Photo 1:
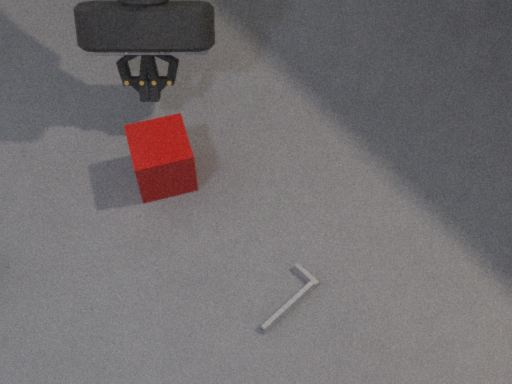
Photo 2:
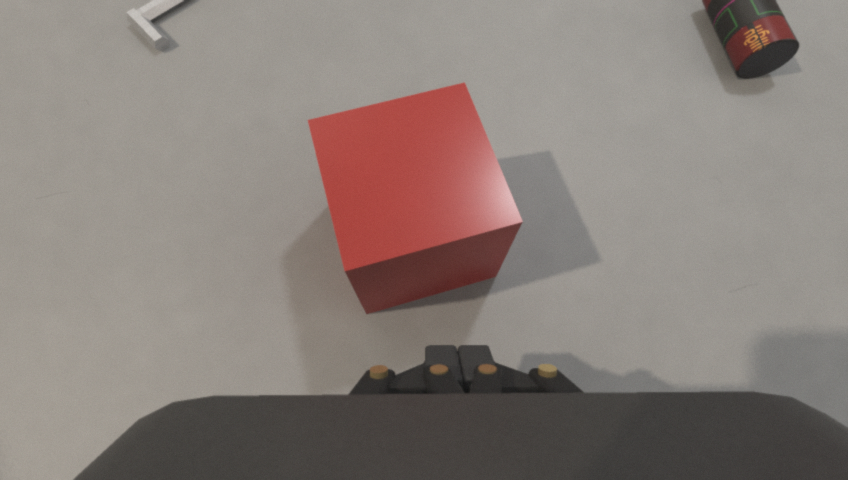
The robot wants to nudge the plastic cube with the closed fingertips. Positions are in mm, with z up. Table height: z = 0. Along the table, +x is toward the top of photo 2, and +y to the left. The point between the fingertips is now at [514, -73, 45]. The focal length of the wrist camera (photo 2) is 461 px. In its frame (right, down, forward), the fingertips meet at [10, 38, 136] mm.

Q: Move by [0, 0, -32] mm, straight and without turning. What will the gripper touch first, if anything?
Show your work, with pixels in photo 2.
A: Path of the gripper's tip: [456, 368] to [450, 379]
Height above the table: 45 mm to 13 mm
Nothing is in the way.
Answer: Nothing

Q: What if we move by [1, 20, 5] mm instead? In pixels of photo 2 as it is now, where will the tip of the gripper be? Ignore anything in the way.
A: [388, 364]

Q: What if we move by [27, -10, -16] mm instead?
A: [479, 294]
